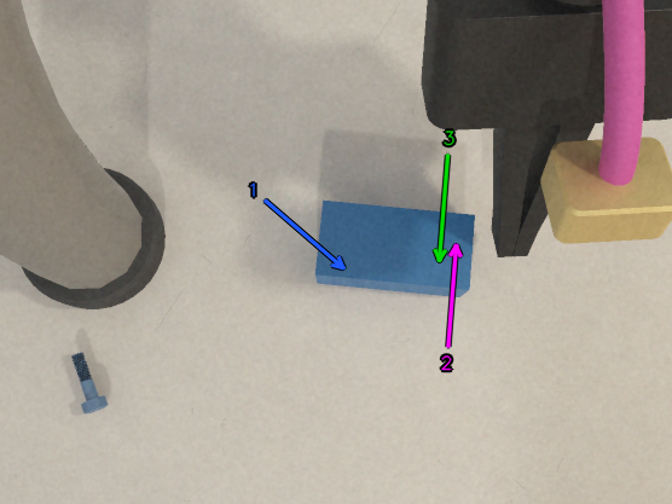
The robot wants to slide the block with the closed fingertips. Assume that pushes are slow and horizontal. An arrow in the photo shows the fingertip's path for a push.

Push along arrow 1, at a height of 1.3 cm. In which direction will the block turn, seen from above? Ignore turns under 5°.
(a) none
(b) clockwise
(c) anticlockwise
c
